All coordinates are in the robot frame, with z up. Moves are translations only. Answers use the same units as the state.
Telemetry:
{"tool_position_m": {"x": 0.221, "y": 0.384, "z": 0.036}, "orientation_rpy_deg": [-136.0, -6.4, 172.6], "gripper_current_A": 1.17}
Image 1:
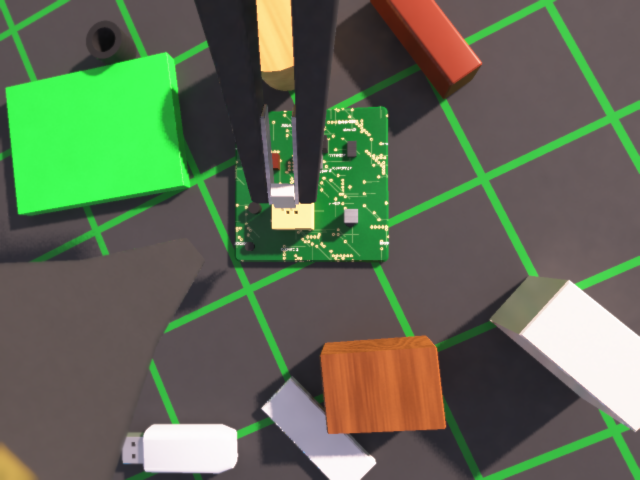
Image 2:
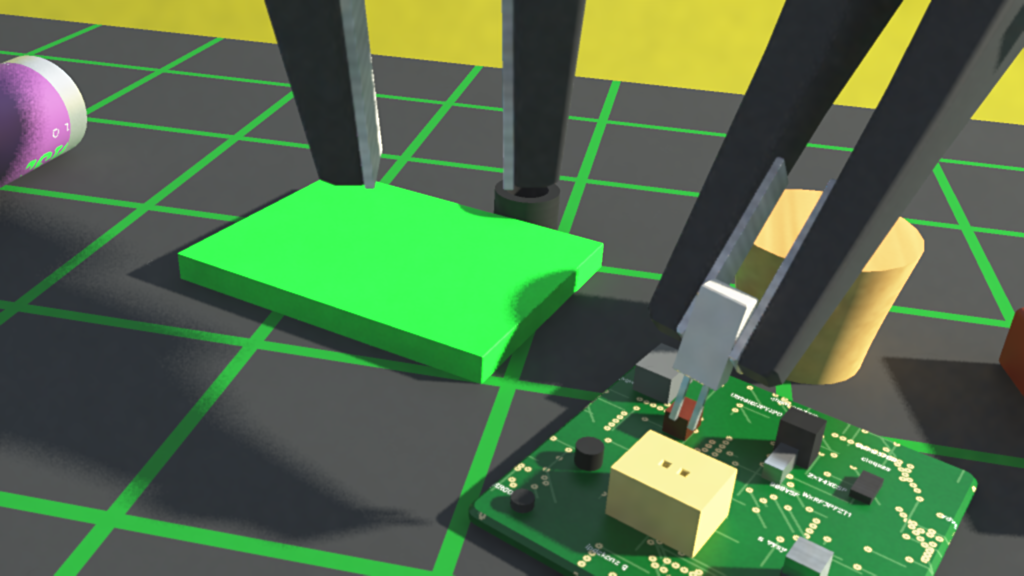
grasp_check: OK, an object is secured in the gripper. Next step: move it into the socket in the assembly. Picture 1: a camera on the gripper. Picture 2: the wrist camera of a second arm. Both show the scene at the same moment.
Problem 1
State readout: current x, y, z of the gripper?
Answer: {"x": 0.221, "y": 0.384, "z": 0.036}

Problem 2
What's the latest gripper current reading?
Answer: 1.17 A
